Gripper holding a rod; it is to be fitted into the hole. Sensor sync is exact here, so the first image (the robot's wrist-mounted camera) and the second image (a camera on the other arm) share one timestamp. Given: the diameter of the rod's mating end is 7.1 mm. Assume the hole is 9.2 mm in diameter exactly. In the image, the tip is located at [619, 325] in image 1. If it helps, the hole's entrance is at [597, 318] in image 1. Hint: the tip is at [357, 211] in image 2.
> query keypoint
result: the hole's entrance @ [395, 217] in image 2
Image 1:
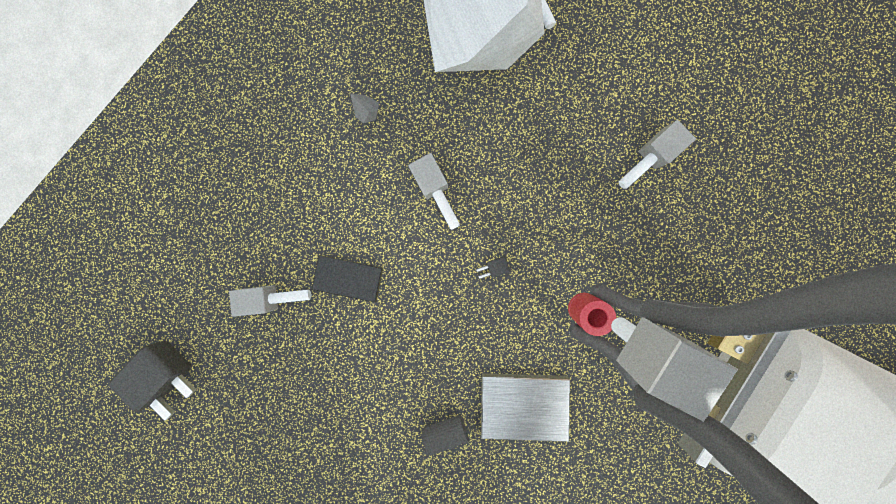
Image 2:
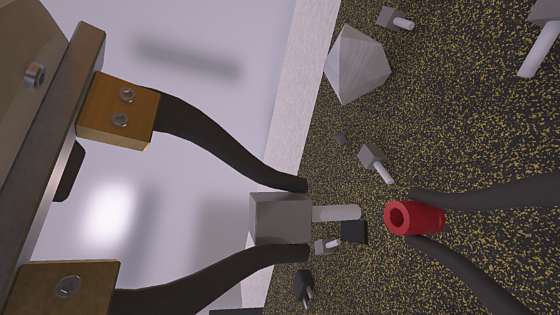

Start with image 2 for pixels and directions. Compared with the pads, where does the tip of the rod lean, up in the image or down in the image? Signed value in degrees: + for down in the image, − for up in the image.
-5
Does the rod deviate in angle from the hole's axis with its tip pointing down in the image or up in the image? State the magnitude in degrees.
2° up
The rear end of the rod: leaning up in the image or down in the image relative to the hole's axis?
Down
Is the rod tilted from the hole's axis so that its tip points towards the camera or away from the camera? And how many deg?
0°
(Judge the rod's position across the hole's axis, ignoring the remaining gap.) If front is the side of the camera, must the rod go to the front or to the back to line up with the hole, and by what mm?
To the back, 1 mm.
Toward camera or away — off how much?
1 mm toward the camera.
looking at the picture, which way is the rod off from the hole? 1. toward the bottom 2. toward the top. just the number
2
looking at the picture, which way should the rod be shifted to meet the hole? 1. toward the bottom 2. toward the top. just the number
1
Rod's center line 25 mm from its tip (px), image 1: [647, 347]
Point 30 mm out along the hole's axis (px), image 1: [623, 337]
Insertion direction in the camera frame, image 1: [0.08, -0.06, 0.99]
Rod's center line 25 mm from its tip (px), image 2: [309, 214]
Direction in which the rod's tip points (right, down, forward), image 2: [0.96, 0.03, 0.28]
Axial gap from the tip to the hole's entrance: 23 mm
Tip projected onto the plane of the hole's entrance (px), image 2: [396, 211]
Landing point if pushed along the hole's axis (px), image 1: [600, 312]
